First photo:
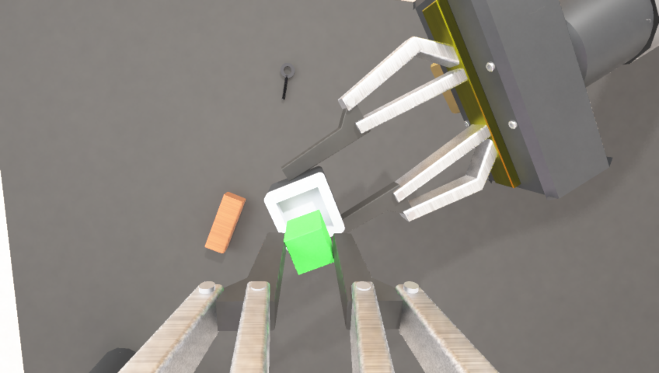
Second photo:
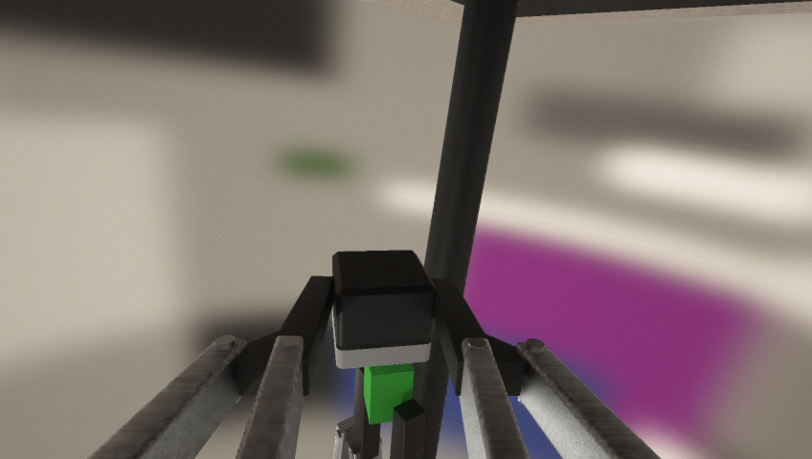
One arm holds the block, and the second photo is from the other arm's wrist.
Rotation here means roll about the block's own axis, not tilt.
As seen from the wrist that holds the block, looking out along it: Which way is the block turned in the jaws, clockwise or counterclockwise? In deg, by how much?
22 degrees counterclockwise
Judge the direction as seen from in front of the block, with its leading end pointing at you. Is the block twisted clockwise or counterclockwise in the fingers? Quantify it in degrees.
22 degrees clockwise
